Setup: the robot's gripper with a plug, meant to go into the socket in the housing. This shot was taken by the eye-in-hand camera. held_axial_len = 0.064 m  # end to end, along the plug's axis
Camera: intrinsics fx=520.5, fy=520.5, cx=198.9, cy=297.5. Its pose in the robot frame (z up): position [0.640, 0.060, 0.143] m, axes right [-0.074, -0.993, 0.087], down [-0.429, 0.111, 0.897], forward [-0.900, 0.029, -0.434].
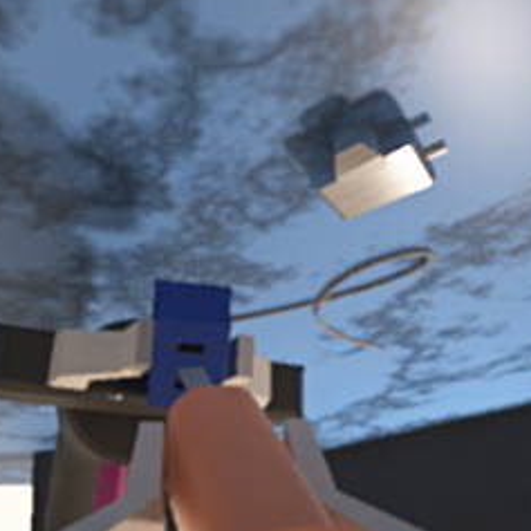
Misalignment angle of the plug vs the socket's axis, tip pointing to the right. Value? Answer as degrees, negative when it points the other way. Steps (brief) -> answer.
Tip at (188, 389)
30 mm back along its center line: (221, 465)
If it were straight, that would be at (188, 465)
The difference has a component of 32.9 px to the right
At about 4.51 px/mm, that's 32.9 / 4.51 = 7.3 mm
Its rear end leans asin(7.3 / 30) = 14° that way, so its tip points to the left
Final answer: -14
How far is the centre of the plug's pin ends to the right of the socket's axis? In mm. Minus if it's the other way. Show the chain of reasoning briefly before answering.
Tip at (188, 389), socket at (188, 367)
Gap along the axis ≈ 11.7 mm
Pushed straight in, it lands at (188, 367)
Its miss has a component of 0.3 px to the right
Scale that way ≈ 3.4 px/mm
Offset = 0.3 / 3.4 = 0.1 mm
Final answer: 0.1
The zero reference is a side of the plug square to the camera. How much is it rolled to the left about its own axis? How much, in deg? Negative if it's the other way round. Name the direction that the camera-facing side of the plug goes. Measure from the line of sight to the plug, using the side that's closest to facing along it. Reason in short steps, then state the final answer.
Across its tip, its midline runs from (177, 390) to (199, 389)
Square to the camera, that would run from (177, 394) to (199, 384)
So it's rolled about 26° to the right
Final answer: -26
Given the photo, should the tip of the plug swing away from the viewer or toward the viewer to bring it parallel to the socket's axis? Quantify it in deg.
2° away
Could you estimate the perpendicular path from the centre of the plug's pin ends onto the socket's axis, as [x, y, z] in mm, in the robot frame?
[0.0, 0.1, 0.0]
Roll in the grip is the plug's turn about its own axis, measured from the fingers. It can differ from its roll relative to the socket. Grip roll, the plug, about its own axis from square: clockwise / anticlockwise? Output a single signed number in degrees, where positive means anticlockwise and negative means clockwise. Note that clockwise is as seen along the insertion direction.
-8
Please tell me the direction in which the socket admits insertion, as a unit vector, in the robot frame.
[-0.66, 0.00, -0.75]
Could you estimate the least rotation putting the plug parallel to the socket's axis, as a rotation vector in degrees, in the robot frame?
[-10, 3, 9]
